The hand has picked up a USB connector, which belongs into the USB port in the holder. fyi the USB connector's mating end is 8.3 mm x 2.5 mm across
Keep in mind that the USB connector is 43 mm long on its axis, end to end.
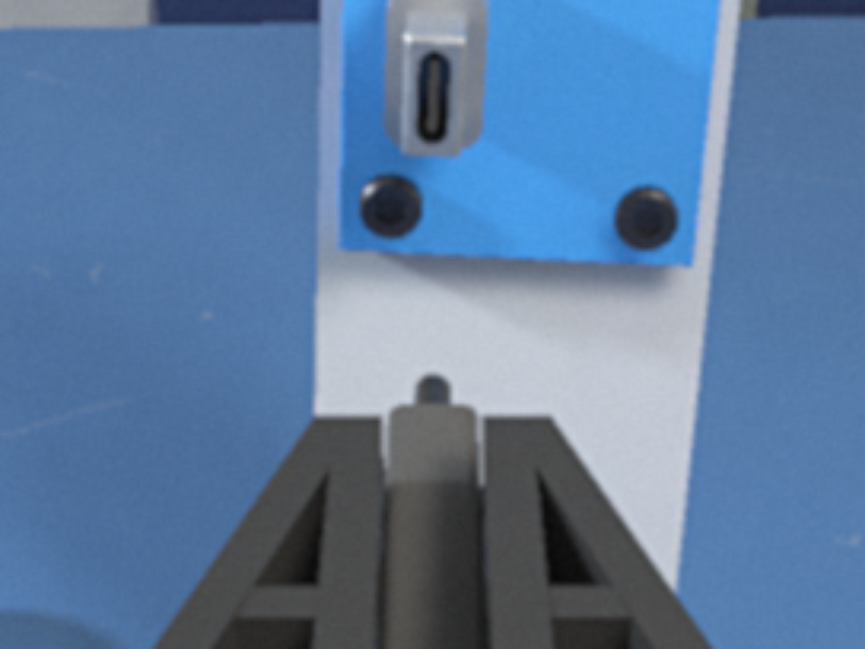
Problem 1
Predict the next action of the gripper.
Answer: Turn the USB connector 2.3° clockwise, as seen from its tail end. Shift the USB connector 2 mm left and 2 mm toward the camera. Then guide it straight in.
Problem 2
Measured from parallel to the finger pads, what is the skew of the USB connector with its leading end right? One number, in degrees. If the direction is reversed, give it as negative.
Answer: 0.0
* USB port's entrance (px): (433, 98)
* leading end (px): (432, 427)
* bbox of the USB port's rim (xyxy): [415, 51, 451, 144]
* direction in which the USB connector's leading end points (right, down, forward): [0.00, -0.52, 0.85]
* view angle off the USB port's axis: 18.2°
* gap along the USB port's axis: 64 mm
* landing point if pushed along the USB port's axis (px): (450, 117)
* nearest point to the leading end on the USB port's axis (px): (409, 403)
